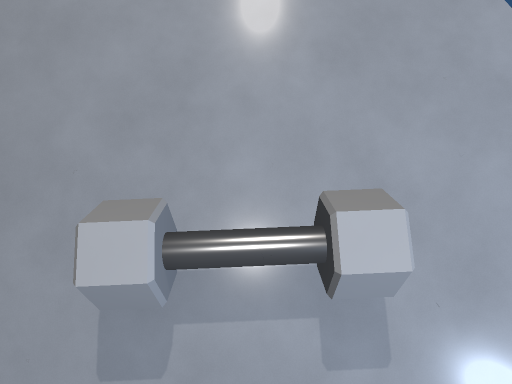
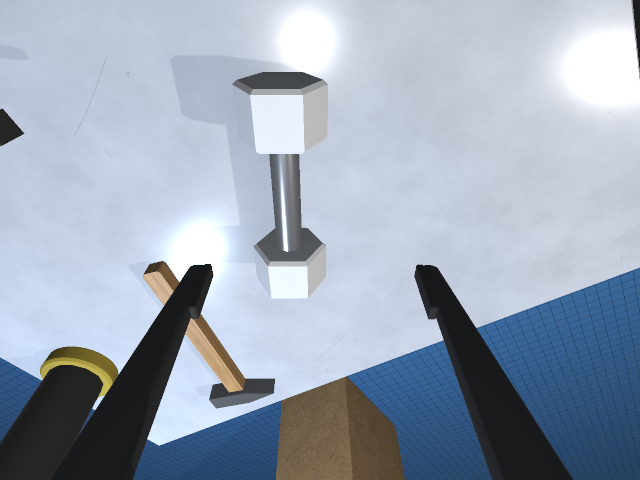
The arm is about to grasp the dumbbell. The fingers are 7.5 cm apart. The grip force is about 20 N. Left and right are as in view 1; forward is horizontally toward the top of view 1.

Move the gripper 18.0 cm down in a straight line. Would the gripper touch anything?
Yes
